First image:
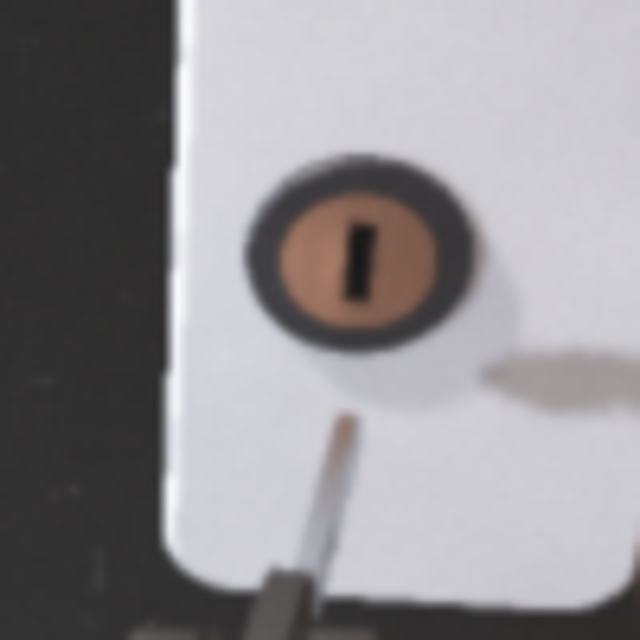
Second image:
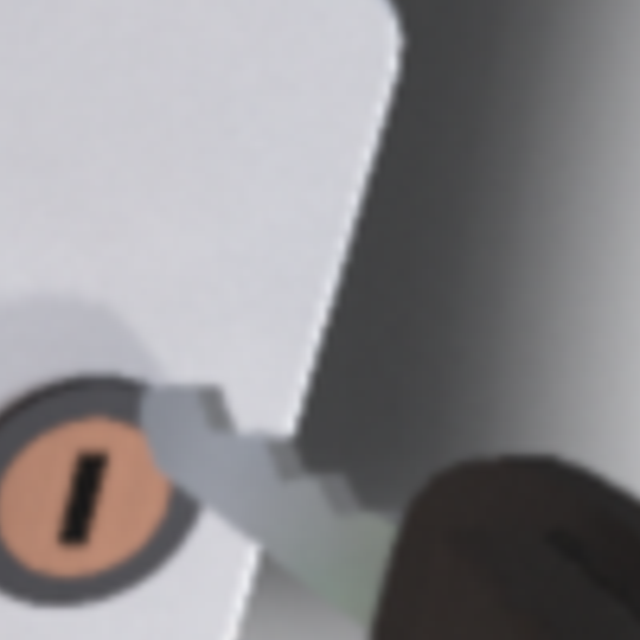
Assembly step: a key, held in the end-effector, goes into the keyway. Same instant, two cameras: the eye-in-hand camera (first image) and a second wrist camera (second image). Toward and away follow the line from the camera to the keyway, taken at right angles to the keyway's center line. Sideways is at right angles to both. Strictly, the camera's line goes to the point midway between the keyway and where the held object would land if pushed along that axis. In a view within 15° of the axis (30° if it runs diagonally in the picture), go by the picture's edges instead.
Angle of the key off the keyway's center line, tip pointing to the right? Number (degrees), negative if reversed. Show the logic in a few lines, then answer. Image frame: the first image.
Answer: Tip at [352, 427]
20 mm back along its center line: [312, 575]
If it were straight, that would be at [353, 580]
The difference has a component of 41.3 px to the left
At about 12.6 px/mm, that's 41.3 / 12.6 = 3.3 mm
Its rear end leans asin(3.3 / 20) = 9° that way, so its tip points to the right
Answer: 9

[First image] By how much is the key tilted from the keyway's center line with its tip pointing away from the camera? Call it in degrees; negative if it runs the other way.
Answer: 1

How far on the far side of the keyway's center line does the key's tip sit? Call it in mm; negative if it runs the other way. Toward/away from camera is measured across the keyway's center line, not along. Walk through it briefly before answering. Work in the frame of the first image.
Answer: The first image: tip at [352, 427], keyway at [359, 263]
The second image: tip at [153, 401], keyway at [82, 499]
Let g be the gap along the axis, d the offset away from the first image's camera, and s the offset to the right in the first image
s ≈ -0.8 mm
In the first image it looks 14.3 mm out along the axis: 0.53 g + 0.85 d = 14.3
In the second image it looks -2.6 mm out along the axis: 0.55 g - 0.65 d - 0.53 s = -2.6
Solving: g = 8.3 mm, d = 11.7 mm
Answer: 11.7
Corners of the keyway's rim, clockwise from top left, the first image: [348, 221], [378, 223], [369, 303], [340, 301]
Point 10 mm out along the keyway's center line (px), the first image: [360, 327]
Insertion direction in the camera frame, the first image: [0.03, -0.64, 0.77]
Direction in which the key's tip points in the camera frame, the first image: [0.20, -0.62, 0.76]
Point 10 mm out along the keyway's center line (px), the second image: [130, 558]
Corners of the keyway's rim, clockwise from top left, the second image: [77, 450], [110, 451], [87, 546], [55, 545]
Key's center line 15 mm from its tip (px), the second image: [281, 492]
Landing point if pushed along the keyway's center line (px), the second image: [110, 358]
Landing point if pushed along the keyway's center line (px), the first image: [351, 372]

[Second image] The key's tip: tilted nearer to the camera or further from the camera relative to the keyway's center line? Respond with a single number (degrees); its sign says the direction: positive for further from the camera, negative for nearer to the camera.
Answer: -7
